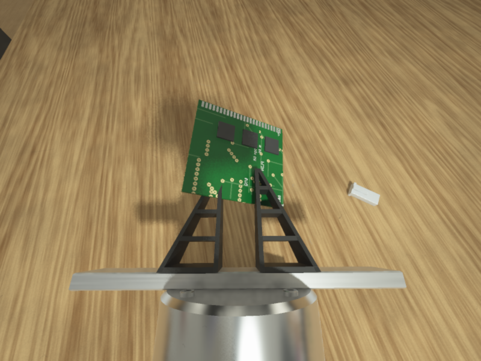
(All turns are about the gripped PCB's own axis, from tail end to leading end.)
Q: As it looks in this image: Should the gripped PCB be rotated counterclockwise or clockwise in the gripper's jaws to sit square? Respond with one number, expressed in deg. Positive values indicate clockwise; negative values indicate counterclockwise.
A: -23.2

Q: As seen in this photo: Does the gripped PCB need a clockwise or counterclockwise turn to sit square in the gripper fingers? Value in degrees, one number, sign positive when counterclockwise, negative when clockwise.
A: 23.2

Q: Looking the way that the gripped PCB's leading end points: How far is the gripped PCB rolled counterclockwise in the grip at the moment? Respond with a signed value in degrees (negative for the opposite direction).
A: -23.2
